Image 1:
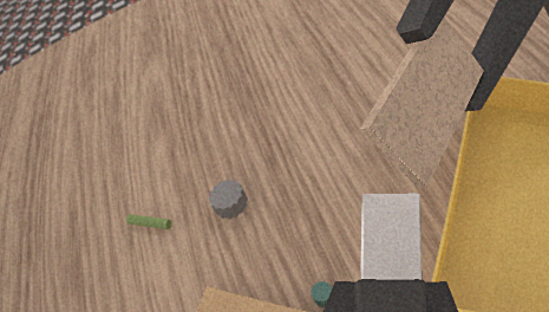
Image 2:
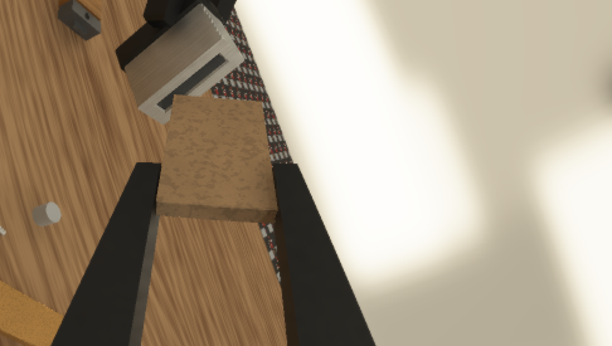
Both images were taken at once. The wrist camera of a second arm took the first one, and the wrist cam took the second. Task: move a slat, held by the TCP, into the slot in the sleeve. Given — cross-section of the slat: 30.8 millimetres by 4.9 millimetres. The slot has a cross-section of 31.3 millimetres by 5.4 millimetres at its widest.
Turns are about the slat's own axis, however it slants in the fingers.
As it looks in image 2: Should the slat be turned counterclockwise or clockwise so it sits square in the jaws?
counterclockwise
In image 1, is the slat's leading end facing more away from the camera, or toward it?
toward
